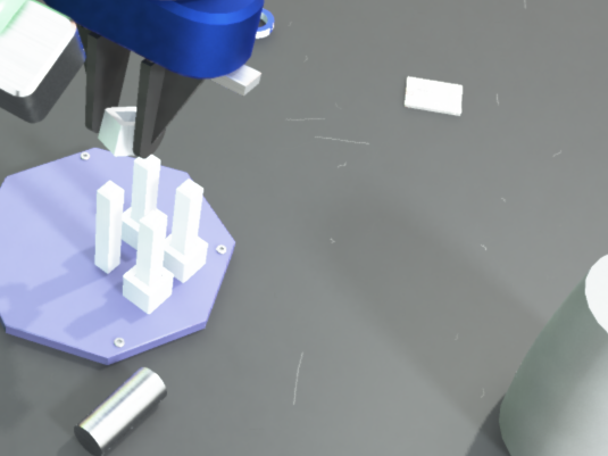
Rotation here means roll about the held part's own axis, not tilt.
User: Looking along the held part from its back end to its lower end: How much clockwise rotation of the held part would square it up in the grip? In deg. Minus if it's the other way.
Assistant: -29.6

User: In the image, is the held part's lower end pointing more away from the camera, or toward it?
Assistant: Away

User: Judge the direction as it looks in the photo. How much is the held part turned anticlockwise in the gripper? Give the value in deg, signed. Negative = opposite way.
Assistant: -29.6
